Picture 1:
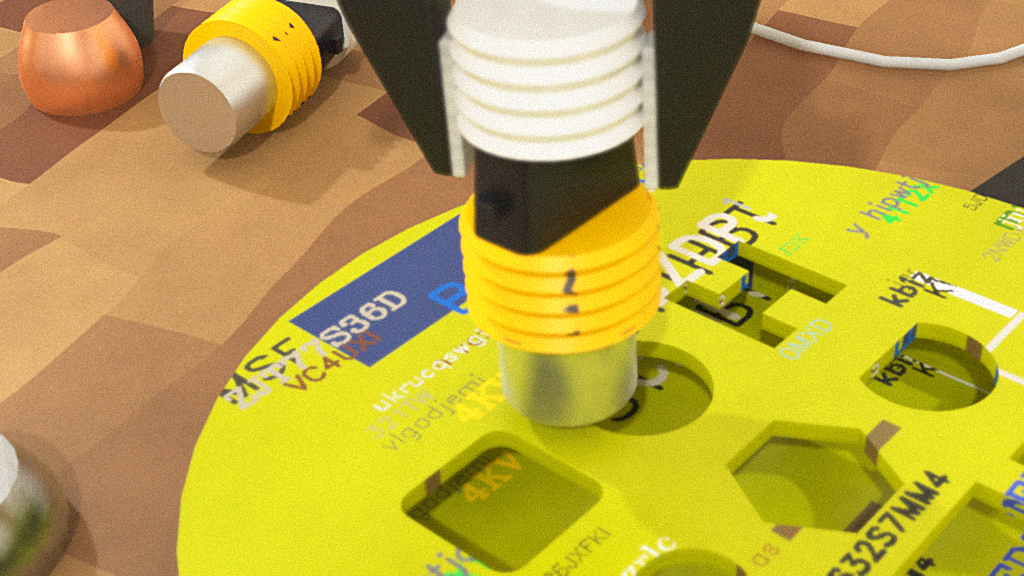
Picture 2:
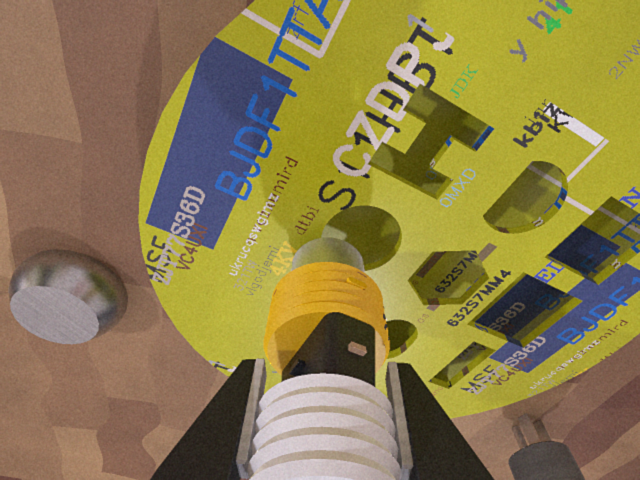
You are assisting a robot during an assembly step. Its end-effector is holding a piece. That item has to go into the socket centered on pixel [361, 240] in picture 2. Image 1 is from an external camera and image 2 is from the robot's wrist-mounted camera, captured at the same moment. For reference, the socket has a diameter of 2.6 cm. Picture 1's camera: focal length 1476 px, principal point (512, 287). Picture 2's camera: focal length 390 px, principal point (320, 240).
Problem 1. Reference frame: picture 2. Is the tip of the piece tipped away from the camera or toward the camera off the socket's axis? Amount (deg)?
Away, 1.2°

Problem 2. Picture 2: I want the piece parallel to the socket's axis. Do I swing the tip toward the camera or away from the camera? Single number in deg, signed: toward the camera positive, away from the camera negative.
1.2

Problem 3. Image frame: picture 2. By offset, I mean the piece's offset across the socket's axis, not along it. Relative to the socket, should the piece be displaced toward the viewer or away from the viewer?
Toward the viewer

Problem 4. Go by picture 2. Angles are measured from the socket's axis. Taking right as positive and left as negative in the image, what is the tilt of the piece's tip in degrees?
1.7°

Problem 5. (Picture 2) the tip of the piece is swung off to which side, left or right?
right
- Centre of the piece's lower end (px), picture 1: (569, 385)
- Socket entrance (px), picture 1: (639, 386)
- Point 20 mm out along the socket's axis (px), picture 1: (639, 293)
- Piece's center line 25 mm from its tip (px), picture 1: (561, 263)
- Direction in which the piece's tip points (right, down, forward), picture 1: [0.07, 0.82, 0.56]
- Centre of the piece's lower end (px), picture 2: (327, 265)
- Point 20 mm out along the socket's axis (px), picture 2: (367, 281)
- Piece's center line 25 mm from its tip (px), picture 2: (326, 322)
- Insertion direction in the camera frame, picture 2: [0.00, -0.58, 0.82]
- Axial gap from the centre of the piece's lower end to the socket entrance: 4.2 mm
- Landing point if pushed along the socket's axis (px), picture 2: (327, 257)
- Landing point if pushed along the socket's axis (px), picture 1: (570, 404)
